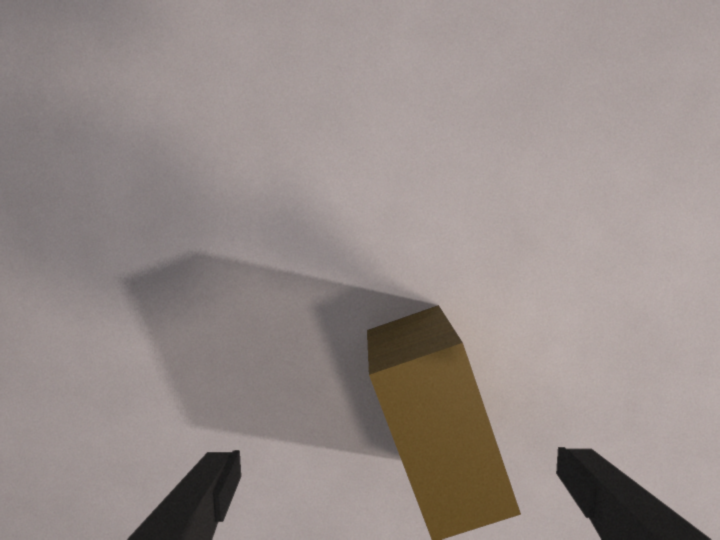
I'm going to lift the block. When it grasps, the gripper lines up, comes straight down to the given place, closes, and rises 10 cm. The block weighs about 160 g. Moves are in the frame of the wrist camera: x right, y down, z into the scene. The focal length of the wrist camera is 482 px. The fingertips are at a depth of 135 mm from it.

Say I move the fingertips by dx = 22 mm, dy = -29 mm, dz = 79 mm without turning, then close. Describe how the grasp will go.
It slips out as the fingers close.

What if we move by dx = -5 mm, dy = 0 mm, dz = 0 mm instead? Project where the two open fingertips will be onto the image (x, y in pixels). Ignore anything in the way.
(224, 462) and (540, 459)

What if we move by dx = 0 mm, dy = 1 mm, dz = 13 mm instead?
(251, 448) and (538, 445)

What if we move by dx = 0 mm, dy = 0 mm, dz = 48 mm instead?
(272, 412) and (504, 410)

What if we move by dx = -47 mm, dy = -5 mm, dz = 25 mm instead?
(115, 416) and (382, 413)

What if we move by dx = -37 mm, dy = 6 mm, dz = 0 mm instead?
(109, 485) and (424, 482)

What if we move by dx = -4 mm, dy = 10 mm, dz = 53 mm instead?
(263, 435) and (489, 433)

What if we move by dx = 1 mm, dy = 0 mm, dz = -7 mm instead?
(238, 472) and (570, 469)
